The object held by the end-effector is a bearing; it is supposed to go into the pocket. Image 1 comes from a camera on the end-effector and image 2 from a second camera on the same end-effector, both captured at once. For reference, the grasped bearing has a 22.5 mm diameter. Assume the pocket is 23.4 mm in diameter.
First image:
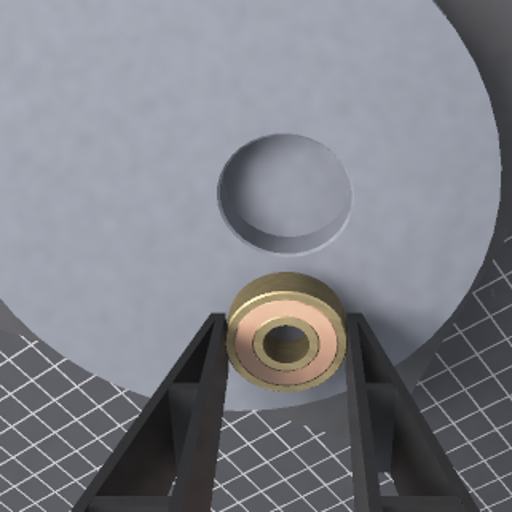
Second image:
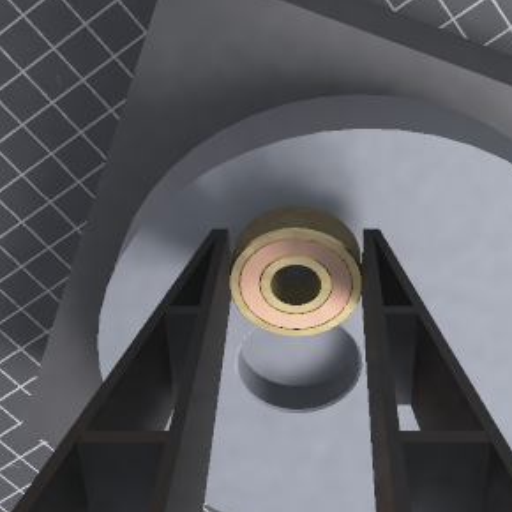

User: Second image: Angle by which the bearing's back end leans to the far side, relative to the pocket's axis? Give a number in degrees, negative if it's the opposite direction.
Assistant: +1
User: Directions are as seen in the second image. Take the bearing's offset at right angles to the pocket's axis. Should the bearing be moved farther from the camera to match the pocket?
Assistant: Yes
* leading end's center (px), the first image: (287, 322)
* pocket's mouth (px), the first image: (285, 198)
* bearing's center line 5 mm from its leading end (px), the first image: (286, 338)
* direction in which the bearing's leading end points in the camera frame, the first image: [0.00, -0.43, 0.90]
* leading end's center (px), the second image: (296, 260)
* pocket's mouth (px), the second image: (298, 365)
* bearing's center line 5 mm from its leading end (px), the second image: (296, 278)
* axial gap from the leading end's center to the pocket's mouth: 2.1 mm
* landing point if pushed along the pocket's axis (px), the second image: (296, 253)
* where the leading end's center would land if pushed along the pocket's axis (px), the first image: (287, 316)
